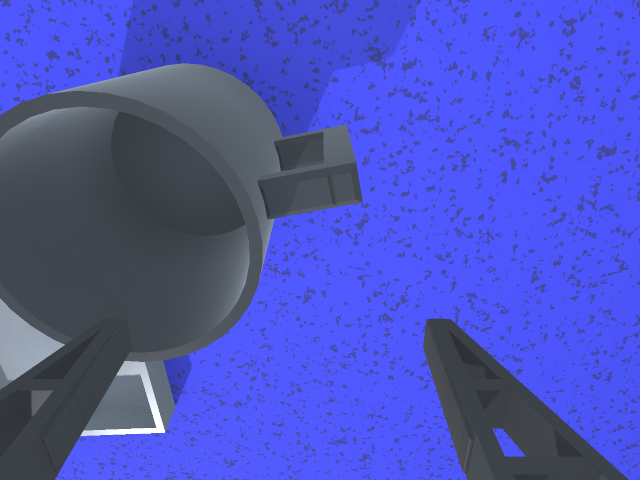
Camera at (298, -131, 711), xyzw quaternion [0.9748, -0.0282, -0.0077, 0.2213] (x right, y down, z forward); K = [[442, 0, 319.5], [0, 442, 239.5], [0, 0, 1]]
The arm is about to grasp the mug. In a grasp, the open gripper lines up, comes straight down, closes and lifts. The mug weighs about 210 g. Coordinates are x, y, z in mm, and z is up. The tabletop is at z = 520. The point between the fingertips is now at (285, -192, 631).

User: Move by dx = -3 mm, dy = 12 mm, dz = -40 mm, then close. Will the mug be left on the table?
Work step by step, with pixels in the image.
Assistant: Open fingertips: (162, 216) and (387, 216)
Their height above the table: 72 mm
Way in: clear.
The fingers overlap it by 15 mm from their tips.
Width at the pads: 12 mm
Once gripped, the pads press on it head-on.
Weight: about 210 g
Center of mass: (187, 182), 35 mm horizontally from the middle of where it's gripped
The pads can hold that.
Answer: No
